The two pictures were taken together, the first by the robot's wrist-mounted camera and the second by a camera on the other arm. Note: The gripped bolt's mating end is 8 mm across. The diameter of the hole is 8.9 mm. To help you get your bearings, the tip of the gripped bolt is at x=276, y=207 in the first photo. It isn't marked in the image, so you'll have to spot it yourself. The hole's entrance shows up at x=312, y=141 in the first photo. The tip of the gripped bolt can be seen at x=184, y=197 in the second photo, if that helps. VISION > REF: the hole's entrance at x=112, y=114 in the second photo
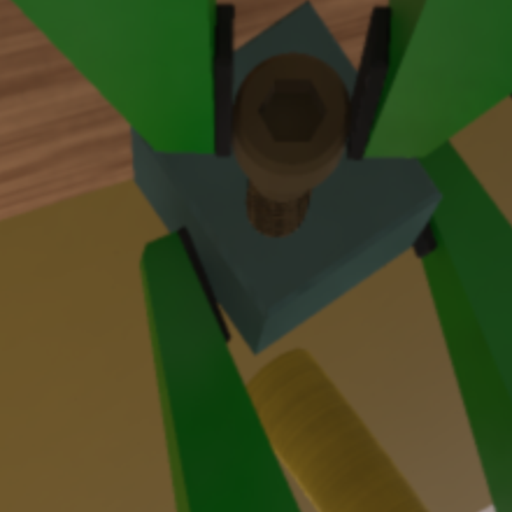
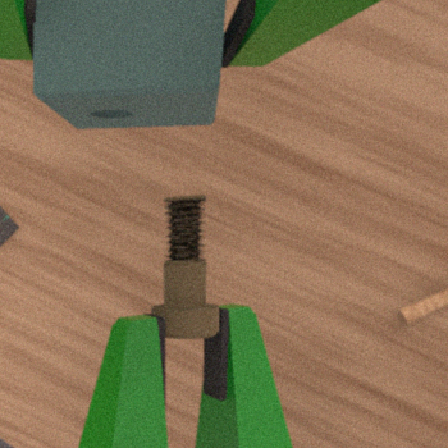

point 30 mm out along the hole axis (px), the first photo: x=351, y=6
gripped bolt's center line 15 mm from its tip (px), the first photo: x=285, y=155
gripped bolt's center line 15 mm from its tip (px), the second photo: x=184, y=279
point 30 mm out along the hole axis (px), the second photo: x=106, y=265
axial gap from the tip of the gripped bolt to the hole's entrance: 16.4 mm
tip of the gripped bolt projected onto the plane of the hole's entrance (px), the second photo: x=191, y=100
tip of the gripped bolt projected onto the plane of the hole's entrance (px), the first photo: x=263, y=258

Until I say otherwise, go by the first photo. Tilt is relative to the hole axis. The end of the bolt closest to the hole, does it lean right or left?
It leans right.

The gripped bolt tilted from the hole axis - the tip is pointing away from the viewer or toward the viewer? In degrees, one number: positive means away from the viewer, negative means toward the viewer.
4

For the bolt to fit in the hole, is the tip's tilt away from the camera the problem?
Yes

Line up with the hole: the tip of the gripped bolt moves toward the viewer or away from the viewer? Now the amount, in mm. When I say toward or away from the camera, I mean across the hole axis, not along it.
away, 18.1 mm

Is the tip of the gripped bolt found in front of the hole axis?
yes

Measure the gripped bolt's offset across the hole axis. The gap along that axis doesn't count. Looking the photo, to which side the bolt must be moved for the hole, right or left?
Right

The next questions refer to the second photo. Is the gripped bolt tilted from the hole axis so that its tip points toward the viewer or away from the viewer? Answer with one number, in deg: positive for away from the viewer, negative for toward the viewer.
1
